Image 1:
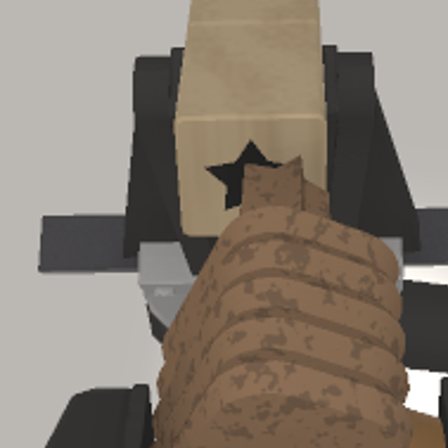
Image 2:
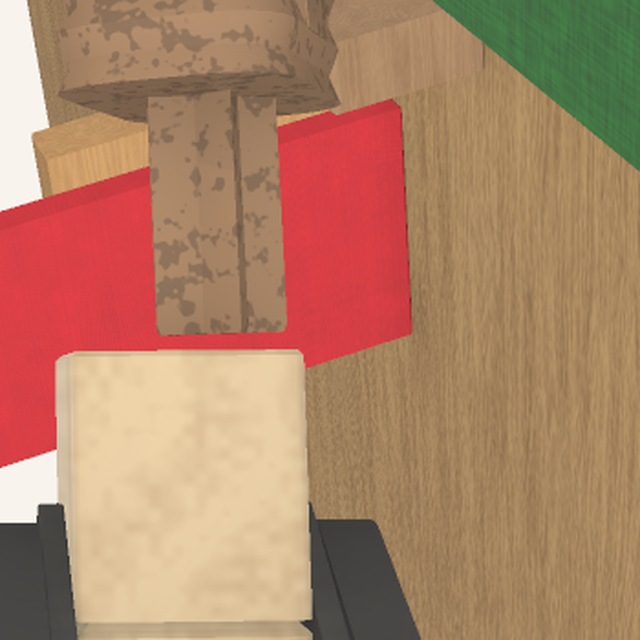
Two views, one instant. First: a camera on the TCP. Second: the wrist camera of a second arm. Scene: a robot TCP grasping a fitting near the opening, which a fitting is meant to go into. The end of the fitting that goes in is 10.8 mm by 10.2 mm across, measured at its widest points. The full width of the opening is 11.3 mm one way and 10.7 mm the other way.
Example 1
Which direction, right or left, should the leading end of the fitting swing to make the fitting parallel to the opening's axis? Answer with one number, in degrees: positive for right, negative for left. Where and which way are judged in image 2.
-1
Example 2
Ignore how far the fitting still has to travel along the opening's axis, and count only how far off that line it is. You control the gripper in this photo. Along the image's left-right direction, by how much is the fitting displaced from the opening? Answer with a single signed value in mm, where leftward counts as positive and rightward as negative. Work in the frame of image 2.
-3 mm
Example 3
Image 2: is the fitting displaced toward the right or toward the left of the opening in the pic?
toward the right
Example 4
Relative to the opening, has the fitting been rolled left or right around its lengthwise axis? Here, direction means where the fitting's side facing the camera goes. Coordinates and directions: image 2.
left
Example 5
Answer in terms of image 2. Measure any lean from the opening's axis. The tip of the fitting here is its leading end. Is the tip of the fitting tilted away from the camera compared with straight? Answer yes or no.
yes
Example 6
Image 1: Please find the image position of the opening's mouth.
[252, 179]
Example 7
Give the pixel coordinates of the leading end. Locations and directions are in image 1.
[281, 187]
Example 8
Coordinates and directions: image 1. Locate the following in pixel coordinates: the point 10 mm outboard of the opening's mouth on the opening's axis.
[250, 238]
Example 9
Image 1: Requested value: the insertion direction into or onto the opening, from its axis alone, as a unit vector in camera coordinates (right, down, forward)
[-0.02, -0.47, 0.88]
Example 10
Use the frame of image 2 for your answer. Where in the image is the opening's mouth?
[172, 353]
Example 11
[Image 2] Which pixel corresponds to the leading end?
[215, 333]
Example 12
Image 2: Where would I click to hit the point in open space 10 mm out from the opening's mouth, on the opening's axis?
[169, 228]
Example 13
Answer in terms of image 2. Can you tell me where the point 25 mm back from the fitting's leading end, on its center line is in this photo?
[200, 23]
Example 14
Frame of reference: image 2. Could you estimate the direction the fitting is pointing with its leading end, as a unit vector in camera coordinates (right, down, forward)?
[0.03, 0.99, -0.10]
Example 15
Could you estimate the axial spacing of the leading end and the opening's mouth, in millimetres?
2 mm
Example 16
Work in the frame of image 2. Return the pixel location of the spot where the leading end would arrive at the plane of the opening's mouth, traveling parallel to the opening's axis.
[215, 353]
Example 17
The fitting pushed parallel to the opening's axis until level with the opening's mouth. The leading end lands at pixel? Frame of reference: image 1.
[281, 178]
